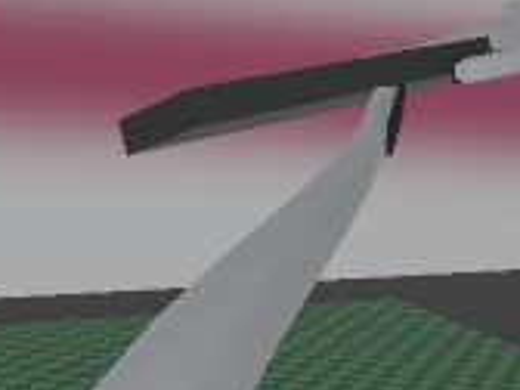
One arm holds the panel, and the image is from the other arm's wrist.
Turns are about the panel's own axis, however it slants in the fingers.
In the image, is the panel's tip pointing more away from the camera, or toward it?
Toward

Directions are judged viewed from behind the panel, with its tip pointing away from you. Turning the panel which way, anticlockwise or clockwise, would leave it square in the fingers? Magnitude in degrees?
Anticlockwise, 17.3°
